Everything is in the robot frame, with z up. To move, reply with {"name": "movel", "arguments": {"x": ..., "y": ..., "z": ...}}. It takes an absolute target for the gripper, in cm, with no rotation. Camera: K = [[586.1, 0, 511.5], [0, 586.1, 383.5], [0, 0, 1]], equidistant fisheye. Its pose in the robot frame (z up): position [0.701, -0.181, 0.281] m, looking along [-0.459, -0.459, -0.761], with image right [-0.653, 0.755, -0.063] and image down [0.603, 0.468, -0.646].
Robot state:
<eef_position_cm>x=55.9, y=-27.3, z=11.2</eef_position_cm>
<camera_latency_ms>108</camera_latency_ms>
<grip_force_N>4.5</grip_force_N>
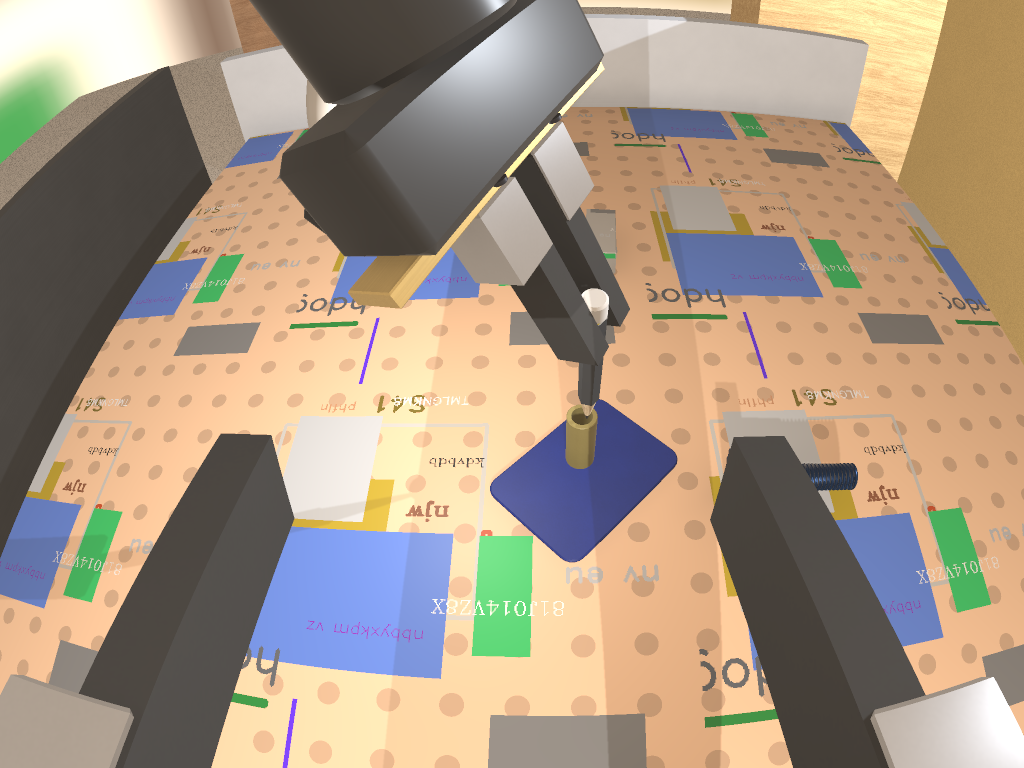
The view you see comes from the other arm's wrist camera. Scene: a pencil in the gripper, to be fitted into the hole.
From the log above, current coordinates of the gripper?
x=55.9, y=-27.3, z=11.2
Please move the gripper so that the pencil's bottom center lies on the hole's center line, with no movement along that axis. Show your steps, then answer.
Now at x=55.9, y=-27.3, z=11.2
Move by x=0.0, y=-0.3, z=0.0
x: 55.9 + 0.0 = 55.9
y: -27.3 - 0.3 = -27.6
z: 11.2 + 0.0 = 11.2
Final answer: {"name": "movel", "arguments": {"x": 55.9, "y": -27.6, "z": 11.2}}
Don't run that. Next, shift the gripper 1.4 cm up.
{"name": "movel", "arguments": {"x": 55.9, "y": -27.3, "z": 12.6}}
